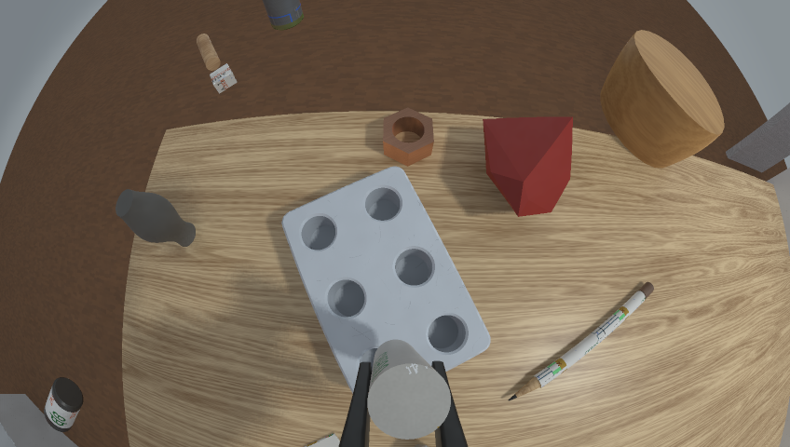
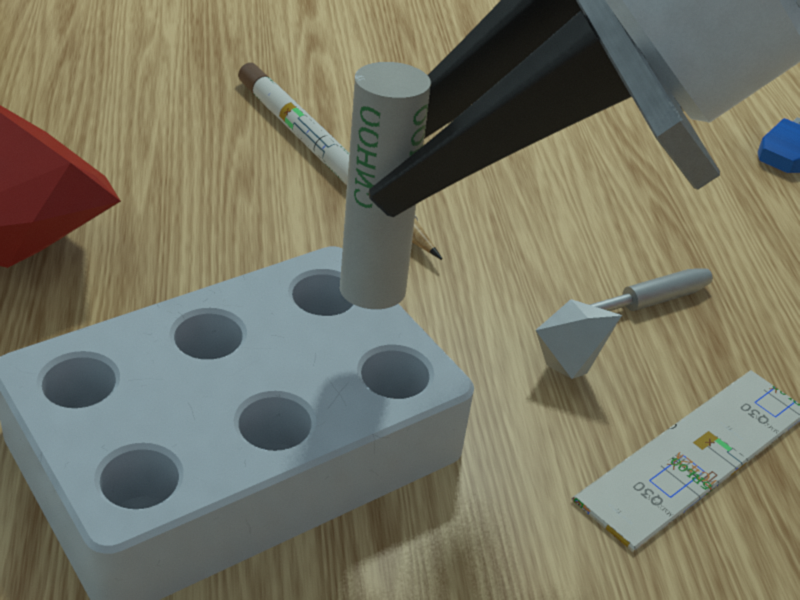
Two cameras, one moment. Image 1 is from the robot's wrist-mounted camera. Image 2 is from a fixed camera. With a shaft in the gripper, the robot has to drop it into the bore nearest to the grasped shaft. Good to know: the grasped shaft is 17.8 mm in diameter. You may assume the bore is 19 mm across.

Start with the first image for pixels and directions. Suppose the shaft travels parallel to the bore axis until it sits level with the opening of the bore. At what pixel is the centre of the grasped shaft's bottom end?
(395,353)
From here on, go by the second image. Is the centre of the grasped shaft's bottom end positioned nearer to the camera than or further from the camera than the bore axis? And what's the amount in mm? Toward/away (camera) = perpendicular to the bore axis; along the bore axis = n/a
Further, 7.1 mm
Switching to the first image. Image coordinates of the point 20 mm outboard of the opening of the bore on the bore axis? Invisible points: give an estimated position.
(374,374)
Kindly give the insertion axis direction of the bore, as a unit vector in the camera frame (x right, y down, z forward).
[0.00, 0.30, 0.95]
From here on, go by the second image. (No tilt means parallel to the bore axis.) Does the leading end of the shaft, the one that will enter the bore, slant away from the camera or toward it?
toward
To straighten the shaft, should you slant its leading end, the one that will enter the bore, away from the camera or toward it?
away
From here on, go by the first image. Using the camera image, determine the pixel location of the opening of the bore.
(377,366)
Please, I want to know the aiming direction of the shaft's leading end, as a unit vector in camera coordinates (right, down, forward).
[-0.05, 0.30, 0.95]
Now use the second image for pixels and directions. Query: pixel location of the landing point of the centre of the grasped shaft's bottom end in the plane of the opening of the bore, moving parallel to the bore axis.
(366,350)
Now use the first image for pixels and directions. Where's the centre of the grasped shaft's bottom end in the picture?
(395,360)
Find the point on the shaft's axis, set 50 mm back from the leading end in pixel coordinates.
(405,389)
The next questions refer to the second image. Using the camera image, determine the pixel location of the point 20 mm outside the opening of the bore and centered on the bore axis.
(402,317)
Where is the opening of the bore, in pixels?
(395,371)
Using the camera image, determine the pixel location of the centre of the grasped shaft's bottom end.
(373,288)
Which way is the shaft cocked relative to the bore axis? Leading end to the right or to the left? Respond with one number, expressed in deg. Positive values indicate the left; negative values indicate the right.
0
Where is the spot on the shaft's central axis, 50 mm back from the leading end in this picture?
(388,124)
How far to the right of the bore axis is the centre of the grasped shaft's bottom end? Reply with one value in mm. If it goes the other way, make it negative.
-8.7
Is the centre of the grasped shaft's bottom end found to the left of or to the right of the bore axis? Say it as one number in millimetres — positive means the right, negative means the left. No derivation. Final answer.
-8.7
